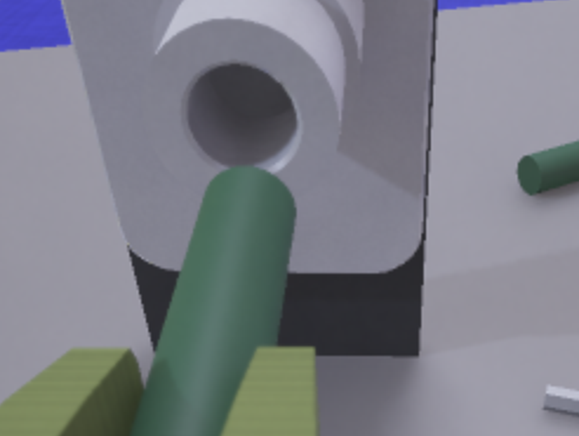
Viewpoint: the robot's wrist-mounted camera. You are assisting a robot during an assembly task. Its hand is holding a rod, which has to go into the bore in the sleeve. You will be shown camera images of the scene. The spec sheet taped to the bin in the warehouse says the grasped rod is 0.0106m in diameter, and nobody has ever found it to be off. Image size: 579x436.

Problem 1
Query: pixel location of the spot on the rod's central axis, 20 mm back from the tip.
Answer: [225, 316]
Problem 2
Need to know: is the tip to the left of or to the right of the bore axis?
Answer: Right
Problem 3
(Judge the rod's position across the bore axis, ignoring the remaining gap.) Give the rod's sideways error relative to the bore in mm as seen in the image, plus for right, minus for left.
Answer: +3.4 mm
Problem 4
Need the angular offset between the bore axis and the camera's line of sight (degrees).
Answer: 27
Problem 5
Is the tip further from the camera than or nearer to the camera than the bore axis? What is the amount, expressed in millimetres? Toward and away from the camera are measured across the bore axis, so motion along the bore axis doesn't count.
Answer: 4.1 mm further
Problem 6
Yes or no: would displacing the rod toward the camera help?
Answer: Yes
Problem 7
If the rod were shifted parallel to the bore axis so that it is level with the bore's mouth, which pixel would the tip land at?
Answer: [260, 161]
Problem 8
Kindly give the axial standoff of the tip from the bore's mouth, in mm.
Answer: 11.2
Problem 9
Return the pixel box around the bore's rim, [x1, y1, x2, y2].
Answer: [185, 66, 296, 173]
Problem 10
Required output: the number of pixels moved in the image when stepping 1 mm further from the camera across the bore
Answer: 7.8
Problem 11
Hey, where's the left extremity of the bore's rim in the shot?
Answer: [186, 103]
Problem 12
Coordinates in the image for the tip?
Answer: [250, 208]
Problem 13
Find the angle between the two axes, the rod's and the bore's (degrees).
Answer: 0
